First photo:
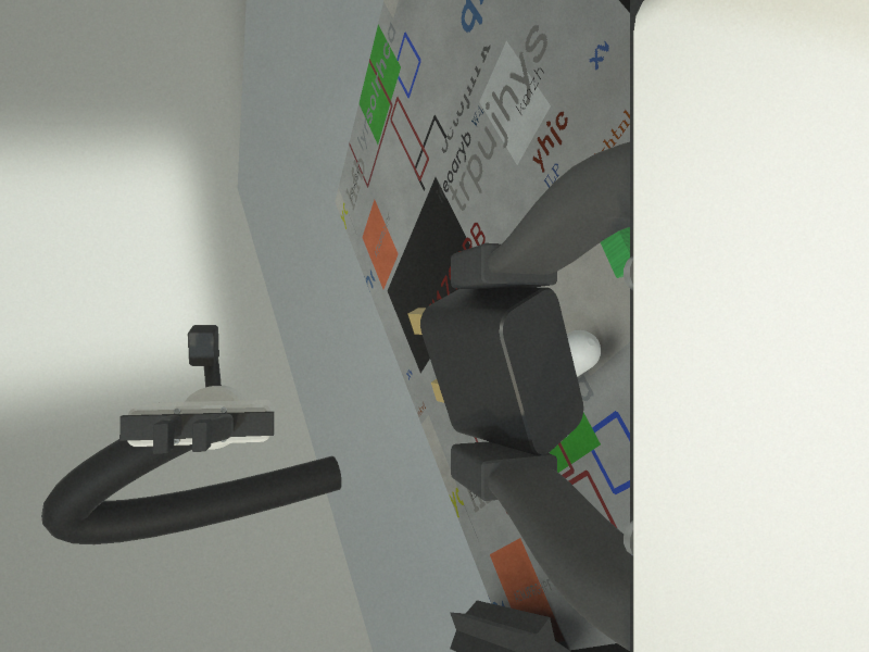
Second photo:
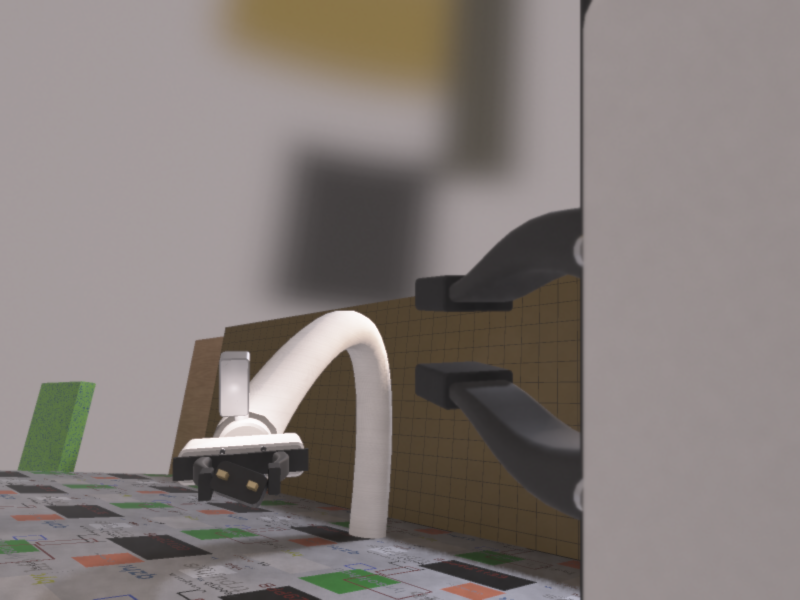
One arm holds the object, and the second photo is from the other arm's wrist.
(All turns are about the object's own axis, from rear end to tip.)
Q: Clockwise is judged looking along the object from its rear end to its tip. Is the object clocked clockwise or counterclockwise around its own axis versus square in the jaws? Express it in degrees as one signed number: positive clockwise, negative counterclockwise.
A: -25
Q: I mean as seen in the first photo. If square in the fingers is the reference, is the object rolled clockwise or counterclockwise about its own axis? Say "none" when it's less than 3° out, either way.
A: counterclockwise
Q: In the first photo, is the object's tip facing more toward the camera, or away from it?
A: away
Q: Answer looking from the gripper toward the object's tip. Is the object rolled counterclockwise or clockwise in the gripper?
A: counterclockwise
